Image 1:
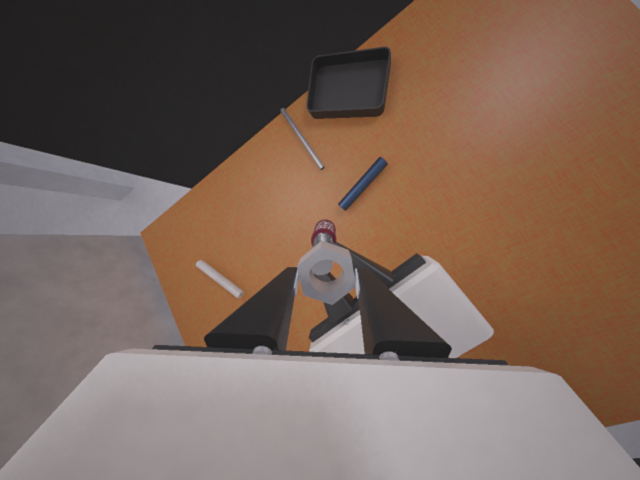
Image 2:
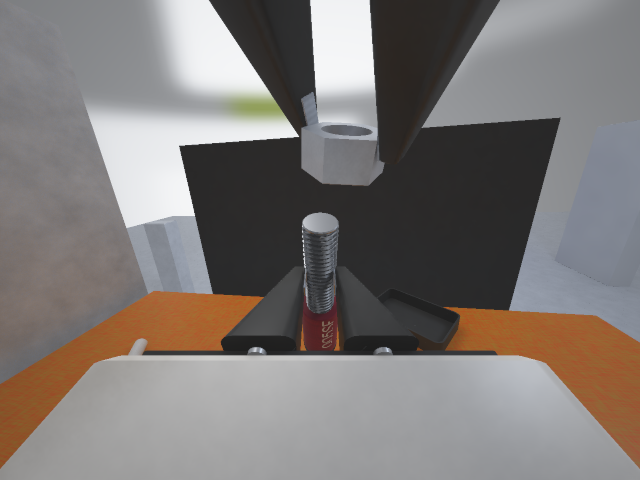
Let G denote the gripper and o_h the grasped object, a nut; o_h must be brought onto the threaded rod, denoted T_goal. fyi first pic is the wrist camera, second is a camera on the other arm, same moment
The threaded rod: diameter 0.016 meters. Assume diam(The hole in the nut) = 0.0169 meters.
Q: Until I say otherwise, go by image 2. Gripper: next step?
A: Tilt the nut's tail end 3° to the left, pivoting on its leading end. Move the nut 7.8 mm to the left and 2.7 mm nearer to the camera. Then guide it straight on.
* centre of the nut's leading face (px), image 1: (326, 267)
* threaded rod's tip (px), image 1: (320, 264)
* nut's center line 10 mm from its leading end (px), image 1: (326, 273)
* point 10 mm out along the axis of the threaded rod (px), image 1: (319, 270)
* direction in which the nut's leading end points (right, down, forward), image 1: [0.03, -0.21, 0.98]
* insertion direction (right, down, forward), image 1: [0.05, -0.26, 0.96]
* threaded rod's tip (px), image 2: (320, 221)
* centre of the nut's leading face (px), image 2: (342, 170)
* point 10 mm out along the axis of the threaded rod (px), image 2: (320, 200)
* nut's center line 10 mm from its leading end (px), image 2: (345, 141)
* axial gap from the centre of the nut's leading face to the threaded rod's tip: 20.9 mm
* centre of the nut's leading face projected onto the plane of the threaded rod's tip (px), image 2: (339, 218)
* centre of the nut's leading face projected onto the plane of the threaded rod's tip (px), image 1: (327, 254)
